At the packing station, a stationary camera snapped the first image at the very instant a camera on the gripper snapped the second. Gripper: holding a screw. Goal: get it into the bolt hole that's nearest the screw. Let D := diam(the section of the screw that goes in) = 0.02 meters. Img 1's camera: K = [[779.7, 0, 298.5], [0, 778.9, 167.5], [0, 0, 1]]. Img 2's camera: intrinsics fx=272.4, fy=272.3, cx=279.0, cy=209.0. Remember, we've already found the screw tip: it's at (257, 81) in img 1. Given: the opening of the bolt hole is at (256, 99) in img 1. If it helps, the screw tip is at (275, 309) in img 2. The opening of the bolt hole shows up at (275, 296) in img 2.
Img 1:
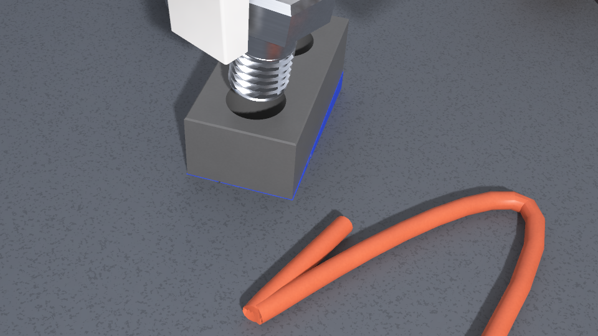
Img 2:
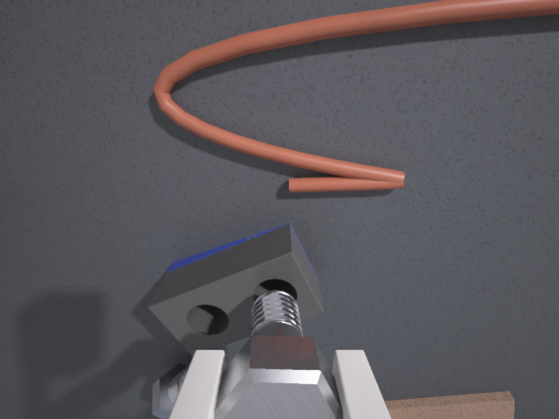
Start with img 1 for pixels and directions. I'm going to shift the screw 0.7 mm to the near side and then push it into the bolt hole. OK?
No. That move goes the wrong way. Swing the screw's back end 6° left and 9° to the far side, pivoting on its tip. Shift the screw 0.7 mm to the far side. Then push it straight in.
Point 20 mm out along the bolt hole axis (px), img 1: (257, 51)
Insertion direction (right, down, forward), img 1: [-0.06, 0.70, 0.71]
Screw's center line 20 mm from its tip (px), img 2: (276, 344)
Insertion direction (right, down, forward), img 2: [0.00, -0.43, 0.90]
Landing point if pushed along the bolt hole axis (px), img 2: (275, 295)
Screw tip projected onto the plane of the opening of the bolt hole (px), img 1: (257, 100)
